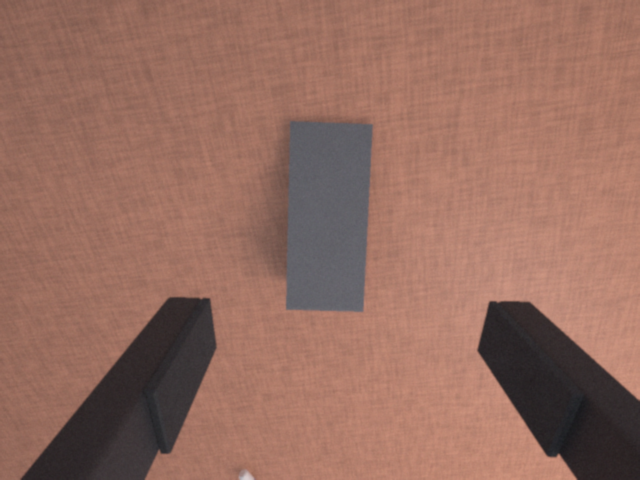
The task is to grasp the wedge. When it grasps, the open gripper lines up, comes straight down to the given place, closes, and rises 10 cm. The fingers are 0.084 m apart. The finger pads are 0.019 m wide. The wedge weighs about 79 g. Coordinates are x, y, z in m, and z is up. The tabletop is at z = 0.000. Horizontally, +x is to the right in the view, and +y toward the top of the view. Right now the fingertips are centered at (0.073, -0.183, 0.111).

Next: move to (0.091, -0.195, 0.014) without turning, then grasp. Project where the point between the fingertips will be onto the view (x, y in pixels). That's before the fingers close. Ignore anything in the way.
(364, 243)

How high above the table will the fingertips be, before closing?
0.014 m

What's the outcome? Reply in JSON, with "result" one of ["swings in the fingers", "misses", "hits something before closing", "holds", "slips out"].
{"result": "hits something before closing"}

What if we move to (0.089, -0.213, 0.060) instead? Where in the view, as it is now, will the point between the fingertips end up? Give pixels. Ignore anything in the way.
(370, 312)

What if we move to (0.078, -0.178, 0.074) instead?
(353, 259)
